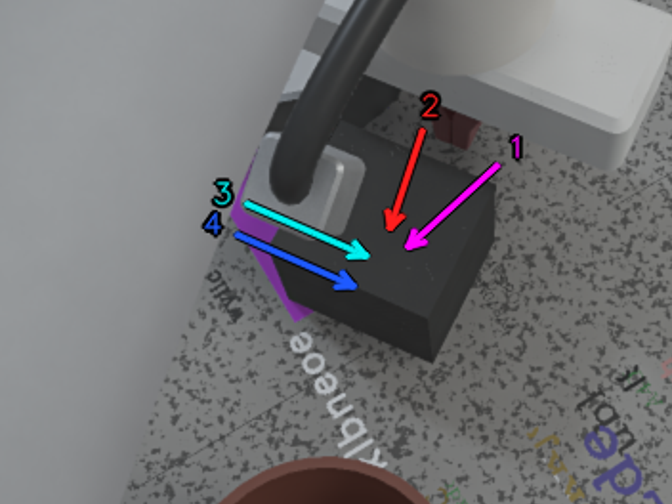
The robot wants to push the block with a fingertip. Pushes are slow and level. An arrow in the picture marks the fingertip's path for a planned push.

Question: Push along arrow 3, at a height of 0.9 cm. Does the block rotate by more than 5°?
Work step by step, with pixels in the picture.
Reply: The push goes from (247, 204) to (365, 255).
In the picture, it goes mostly right.
The center of mass is at (387, 244). Projected to the push's height, it's at (391, 262).
The push's line passes through the center of mass.
Pushing right, through the center of mass, slides it with almost no turn.
Answer: No
